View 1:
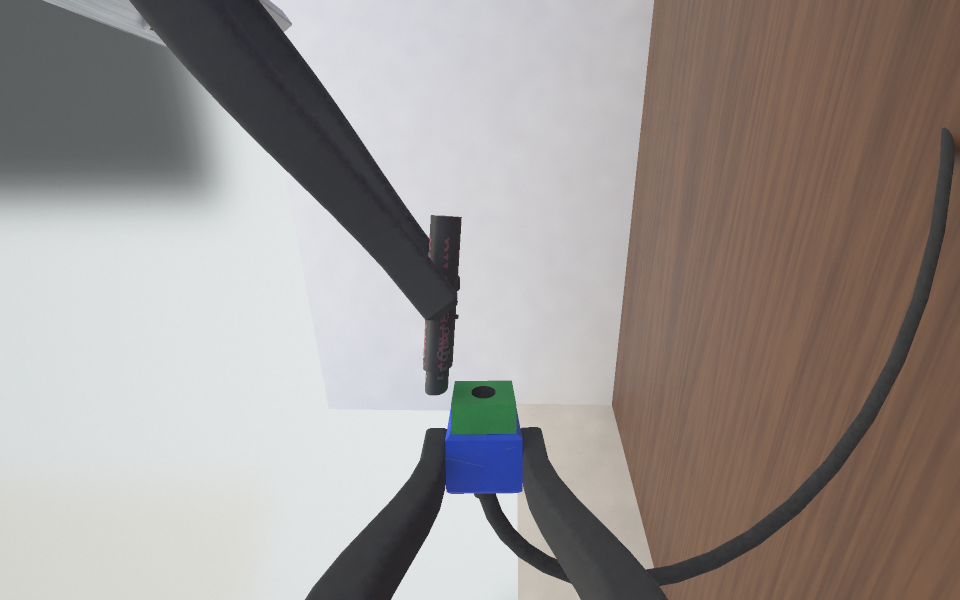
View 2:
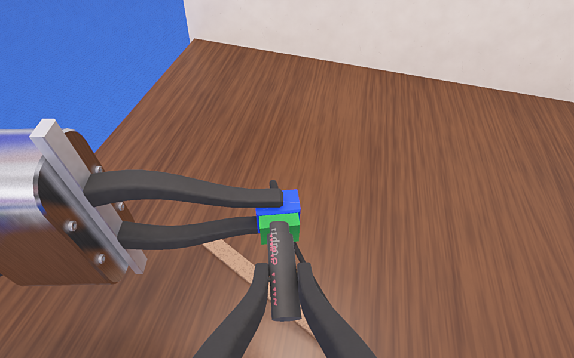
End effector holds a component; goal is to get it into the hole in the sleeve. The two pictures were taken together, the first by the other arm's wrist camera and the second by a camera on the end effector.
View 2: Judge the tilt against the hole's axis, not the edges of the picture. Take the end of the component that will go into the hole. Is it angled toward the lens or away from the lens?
Toward the lens

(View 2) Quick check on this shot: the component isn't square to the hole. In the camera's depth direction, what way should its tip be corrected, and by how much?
Away from the camera, 4°

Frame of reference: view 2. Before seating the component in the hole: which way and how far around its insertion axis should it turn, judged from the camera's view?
counterclockwise 14°

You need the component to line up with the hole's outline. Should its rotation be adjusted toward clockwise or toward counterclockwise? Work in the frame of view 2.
It should be adjusted toward counterclockwise.

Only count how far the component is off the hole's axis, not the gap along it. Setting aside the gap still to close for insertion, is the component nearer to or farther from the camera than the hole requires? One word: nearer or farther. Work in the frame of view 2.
nearer

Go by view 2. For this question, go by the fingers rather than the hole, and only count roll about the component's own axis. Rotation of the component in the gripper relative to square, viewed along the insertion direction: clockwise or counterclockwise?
Clockwise

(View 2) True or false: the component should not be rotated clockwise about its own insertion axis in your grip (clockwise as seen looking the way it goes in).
True

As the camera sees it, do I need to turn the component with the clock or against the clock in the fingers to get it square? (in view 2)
against
